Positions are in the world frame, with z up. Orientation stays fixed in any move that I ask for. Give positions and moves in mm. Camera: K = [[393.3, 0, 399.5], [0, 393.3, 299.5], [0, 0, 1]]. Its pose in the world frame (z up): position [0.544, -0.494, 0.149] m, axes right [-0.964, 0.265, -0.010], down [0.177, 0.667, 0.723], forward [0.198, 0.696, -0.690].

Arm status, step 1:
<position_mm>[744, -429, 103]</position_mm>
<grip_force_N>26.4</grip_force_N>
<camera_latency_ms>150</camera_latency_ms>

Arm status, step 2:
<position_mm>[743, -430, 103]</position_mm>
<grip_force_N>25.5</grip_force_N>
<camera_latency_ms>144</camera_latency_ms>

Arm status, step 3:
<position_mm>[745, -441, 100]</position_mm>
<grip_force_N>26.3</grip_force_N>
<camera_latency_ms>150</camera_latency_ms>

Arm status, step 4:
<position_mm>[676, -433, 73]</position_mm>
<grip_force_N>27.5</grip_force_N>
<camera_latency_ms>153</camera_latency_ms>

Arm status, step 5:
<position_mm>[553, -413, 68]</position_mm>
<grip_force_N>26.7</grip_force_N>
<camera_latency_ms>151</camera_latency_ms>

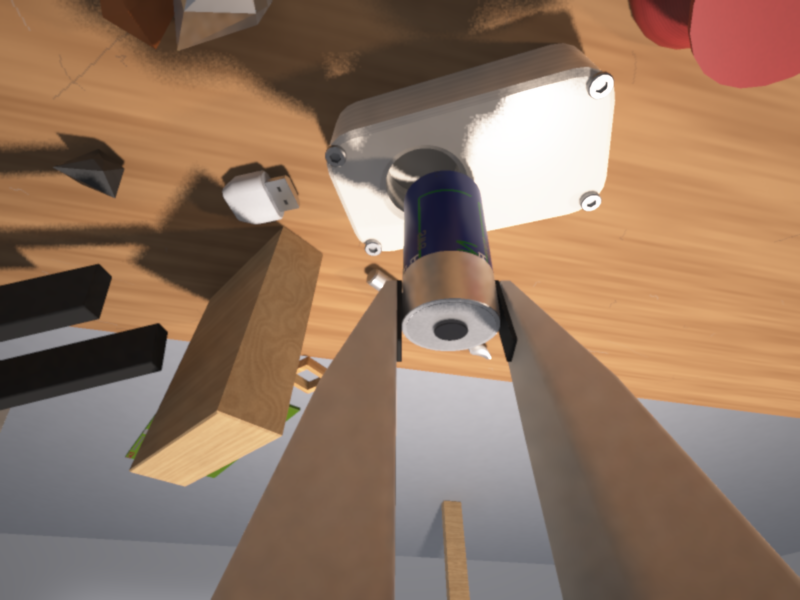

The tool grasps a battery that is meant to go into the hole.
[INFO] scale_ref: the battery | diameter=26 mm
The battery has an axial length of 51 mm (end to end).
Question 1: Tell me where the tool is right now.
[553, -413, 68]

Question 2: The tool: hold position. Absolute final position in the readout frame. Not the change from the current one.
[553, -413, 68]

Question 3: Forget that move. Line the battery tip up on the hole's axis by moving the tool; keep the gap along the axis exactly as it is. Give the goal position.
[559, -416, 68]
